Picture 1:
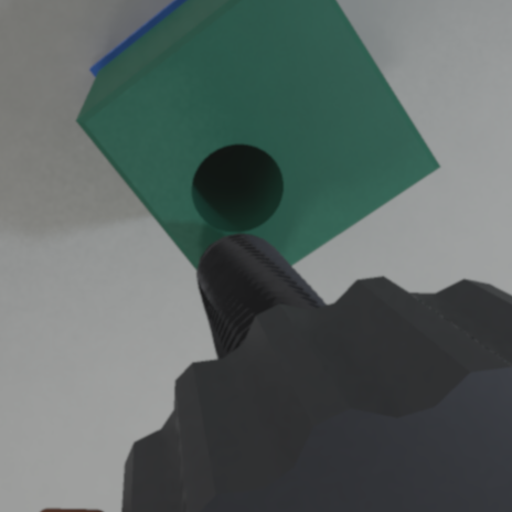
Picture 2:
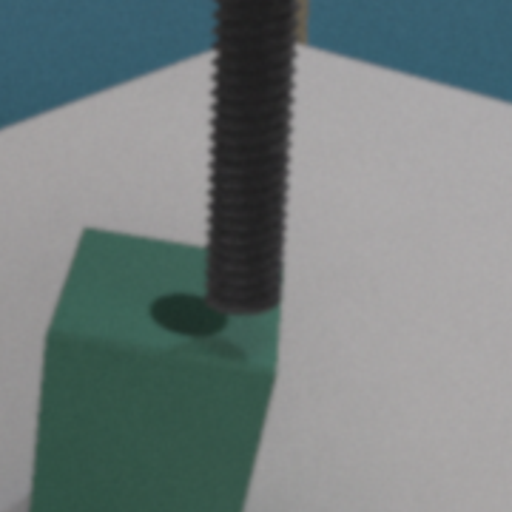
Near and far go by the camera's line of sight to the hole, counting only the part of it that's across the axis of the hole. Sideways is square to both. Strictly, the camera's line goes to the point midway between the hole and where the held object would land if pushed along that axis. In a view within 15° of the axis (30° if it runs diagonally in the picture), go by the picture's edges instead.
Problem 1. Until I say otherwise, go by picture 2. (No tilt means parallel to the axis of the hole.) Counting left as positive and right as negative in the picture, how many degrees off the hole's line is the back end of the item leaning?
9°
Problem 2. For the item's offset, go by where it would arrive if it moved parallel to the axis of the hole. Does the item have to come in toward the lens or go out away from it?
out
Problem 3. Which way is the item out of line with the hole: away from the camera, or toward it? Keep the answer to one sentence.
It is out of line toward the camera.
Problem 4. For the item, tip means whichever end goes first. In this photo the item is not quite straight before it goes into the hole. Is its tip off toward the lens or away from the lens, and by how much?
Toward the lens, 6°
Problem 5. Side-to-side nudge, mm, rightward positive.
-13.0 mm
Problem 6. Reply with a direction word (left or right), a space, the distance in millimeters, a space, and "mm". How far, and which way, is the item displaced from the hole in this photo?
right 13.0 mm
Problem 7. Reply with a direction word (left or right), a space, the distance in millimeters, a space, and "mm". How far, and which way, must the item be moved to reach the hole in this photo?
left 13.0 mm
